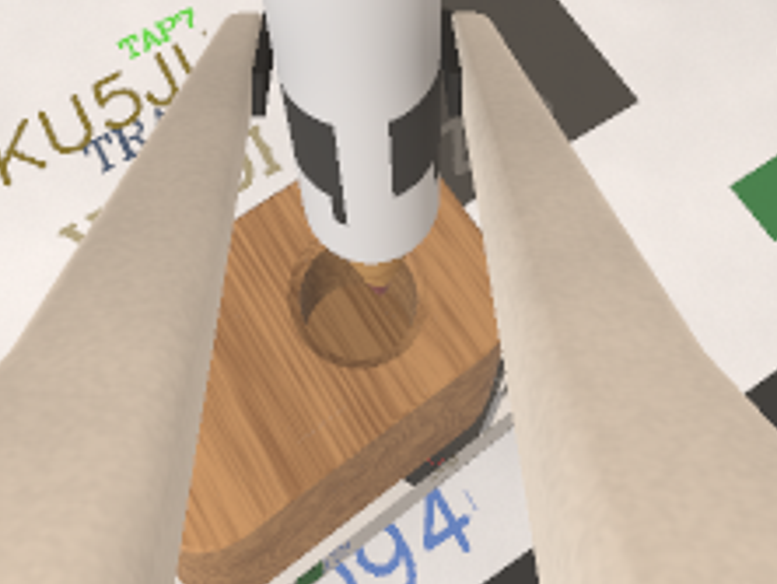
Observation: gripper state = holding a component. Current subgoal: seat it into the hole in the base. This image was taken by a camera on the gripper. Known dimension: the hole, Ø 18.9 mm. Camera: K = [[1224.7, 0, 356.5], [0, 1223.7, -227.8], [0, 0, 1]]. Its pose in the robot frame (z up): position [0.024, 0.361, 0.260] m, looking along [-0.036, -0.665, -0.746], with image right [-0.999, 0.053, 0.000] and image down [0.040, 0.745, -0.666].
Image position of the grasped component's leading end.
[380, 289]

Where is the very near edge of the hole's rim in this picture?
[356, 356]

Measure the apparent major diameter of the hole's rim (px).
122 px

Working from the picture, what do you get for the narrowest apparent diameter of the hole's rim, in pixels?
118 px

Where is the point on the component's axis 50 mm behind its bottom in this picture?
[367, 149]

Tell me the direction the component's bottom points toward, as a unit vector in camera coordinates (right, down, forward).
[0.05, 0.66, 0.75]

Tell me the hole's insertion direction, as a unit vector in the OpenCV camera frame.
[0.00, 0.67, 0.75]

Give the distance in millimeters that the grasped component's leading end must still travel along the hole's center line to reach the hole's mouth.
6.2 mm

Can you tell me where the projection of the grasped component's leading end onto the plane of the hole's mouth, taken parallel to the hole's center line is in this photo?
[379, 303]

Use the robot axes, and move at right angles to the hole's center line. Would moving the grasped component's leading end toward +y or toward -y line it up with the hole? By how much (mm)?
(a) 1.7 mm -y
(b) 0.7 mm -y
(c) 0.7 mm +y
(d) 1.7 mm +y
a

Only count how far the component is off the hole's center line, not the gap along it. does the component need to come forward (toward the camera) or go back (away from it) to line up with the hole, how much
back, 1.5 mm

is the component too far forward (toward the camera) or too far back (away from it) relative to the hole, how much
too far forward, 1.5 mm

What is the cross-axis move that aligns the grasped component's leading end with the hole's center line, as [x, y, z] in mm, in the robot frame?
[3.3, -1.7, 0.0]

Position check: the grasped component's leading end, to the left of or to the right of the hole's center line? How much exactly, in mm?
right, 3.4 mm

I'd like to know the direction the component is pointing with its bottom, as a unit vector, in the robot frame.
[-0.05, 0.00, -1.00]

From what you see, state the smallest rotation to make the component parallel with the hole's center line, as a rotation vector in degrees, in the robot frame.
[0, -3, 0]

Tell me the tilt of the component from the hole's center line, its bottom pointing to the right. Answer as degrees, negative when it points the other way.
3
